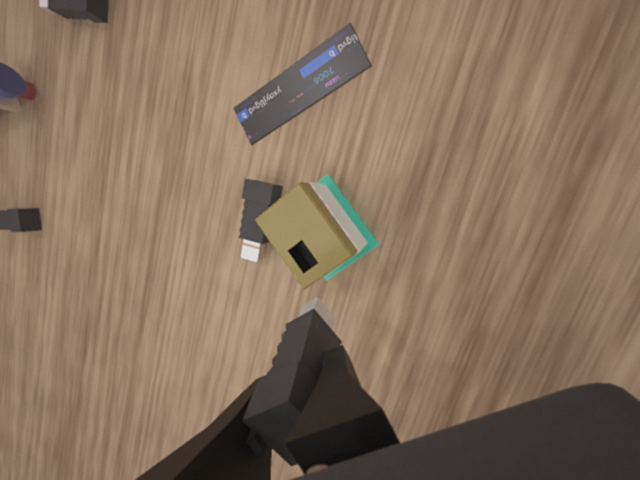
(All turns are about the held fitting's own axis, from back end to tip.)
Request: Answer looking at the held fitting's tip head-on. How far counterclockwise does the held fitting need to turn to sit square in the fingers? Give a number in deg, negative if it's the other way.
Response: 11
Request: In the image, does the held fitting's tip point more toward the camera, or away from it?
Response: Away
